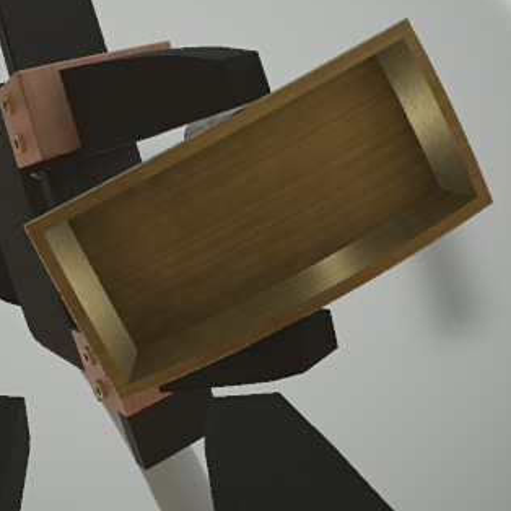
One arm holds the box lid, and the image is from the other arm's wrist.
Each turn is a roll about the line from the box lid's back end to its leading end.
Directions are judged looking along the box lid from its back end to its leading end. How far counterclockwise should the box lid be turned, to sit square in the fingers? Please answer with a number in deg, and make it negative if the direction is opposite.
11

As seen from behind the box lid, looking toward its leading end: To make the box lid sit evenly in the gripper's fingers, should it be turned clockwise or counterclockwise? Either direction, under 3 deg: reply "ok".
counterclockwise

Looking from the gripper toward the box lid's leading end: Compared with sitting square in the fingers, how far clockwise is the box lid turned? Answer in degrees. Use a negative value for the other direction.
11

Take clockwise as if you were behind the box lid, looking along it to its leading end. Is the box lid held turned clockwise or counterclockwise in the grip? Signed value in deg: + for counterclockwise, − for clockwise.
-11
